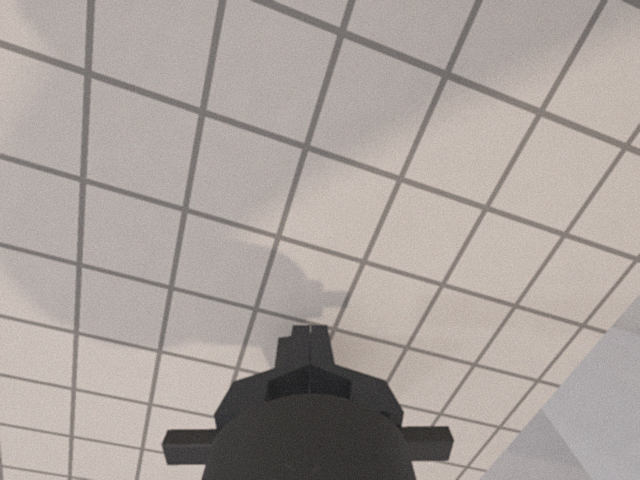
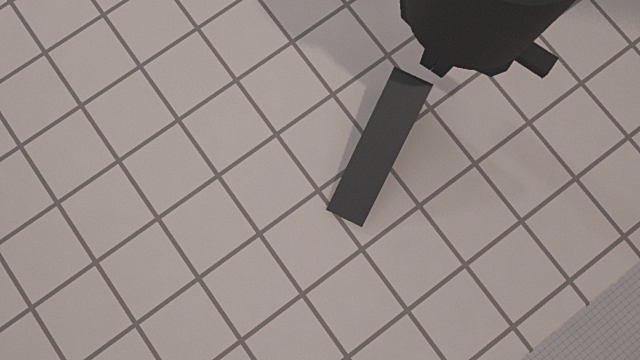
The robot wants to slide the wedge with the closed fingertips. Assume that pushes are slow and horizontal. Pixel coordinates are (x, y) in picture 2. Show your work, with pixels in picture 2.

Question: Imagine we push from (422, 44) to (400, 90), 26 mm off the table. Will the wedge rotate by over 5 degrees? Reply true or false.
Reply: Center of mass: (384, 134)
Looking along the push, its line passes 3 mm right of the center of mass.
That leaves almost no lever to turn it.
Answer: false
